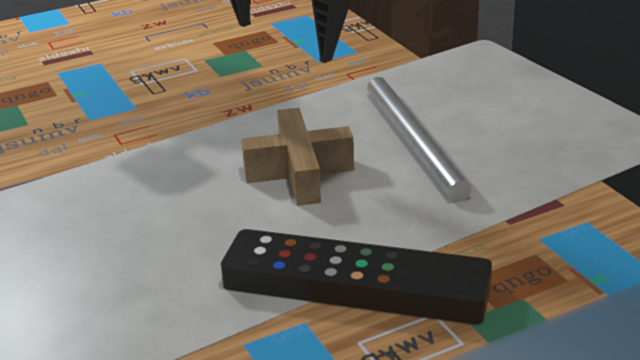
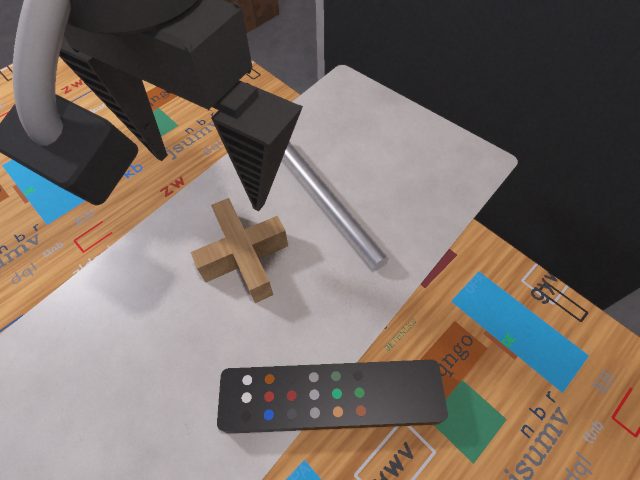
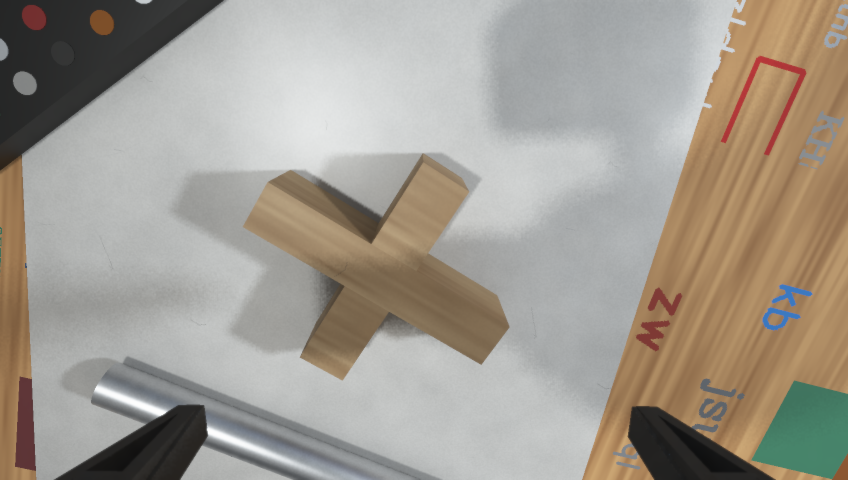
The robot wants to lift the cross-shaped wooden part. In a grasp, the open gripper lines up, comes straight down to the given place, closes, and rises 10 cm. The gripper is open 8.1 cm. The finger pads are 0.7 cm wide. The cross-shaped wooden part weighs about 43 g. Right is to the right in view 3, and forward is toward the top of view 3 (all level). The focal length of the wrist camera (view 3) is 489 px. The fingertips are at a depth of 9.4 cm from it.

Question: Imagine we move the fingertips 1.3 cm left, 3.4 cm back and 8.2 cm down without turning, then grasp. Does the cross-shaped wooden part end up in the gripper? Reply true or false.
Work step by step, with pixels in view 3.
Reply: Open fingertips: (275, 360) and (492, 361)
Their height above the table: 1.4 cm
Way in: clear.
The fingers overlap it by 1.4 cm from their tips.
They only catch its edge, so the first finger pushes it aside.
Answer: false
